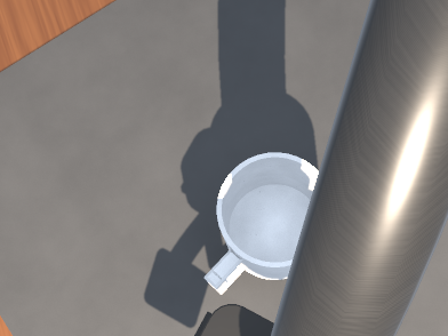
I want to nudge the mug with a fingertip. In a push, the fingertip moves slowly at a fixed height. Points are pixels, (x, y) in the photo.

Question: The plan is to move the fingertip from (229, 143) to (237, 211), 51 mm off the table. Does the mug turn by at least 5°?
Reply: Yes
